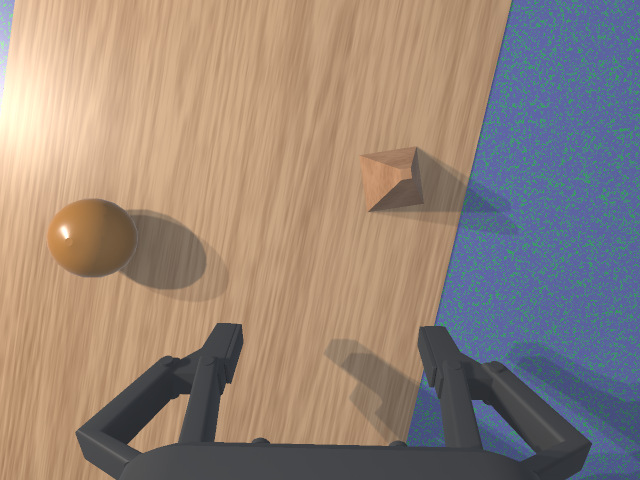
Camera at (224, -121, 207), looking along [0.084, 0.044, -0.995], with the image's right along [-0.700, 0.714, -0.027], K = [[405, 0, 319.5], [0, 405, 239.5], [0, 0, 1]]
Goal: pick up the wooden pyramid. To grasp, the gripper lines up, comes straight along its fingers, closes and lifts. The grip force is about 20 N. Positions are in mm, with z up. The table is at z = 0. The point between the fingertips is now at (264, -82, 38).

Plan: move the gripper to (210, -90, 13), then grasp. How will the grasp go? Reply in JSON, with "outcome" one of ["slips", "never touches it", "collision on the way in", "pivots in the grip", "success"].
{"outcome": "never touches it"}

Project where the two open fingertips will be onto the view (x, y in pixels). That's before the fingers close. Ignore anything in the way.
(319, 225) and (477, 226)
